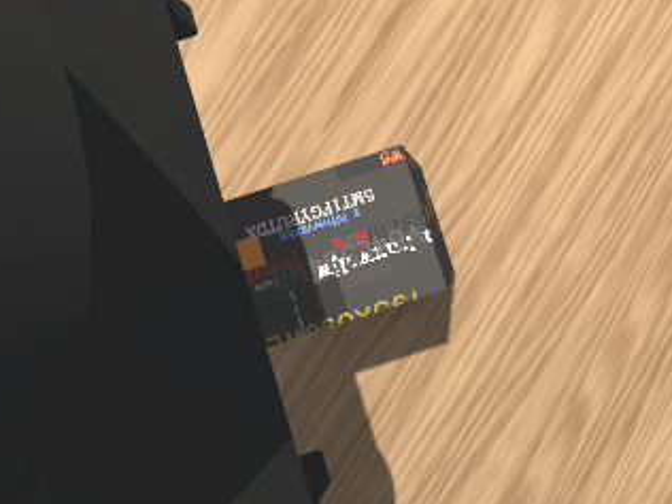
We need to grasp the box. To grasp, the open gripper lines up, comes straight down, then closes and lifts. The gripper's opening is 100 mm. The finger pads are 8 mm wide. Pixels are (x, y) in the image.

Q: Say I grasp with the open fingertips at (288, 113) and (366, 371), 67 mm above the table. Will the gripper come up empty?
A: No
